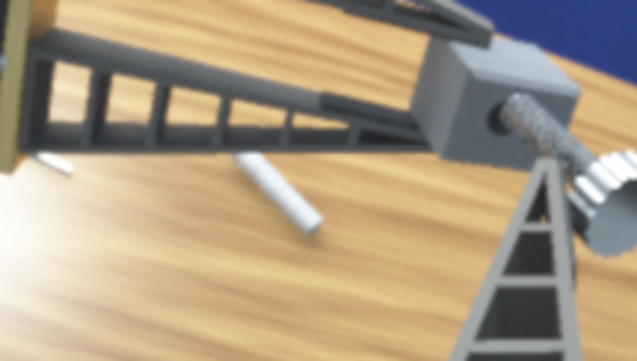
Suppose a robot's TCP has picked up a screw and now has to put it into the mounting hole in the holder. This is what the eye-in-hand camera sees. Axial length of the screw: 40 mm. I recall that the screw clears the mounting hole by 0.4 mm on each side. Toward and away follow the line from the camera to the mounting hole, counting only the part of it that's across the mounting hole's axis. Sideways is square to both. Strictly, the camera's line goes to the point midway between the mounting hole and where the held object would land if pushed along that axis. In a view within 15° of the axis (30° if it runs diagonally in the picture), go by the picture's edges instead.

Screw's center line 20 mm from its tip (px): [568, 158]
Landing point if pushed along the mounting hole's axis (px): [499, 89]
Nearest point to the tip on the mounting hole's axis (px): [522, 139]
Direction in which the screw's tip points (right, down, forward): [-0.51, -0.53, 0.68]
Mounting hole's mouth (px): [504, 118]
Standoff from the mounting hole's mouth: 11.2 mm
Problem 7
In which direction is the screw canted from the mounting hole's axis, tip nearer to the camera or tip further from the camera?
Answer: Nearer
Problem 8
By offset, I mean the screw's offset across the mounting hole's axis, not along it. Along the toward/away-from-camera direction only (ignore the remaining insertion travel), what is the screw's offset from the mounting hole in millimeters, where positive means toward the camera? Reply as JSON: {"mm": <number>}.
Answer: {"mm": 6.6}
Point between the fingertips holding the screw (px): [609, 180]
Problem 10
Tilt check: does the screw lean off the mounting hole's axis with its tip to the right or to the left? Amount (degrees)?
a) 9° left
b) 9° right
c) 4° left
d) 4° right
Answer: c
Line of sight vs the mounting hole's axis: 31°
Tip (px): [517, 109]
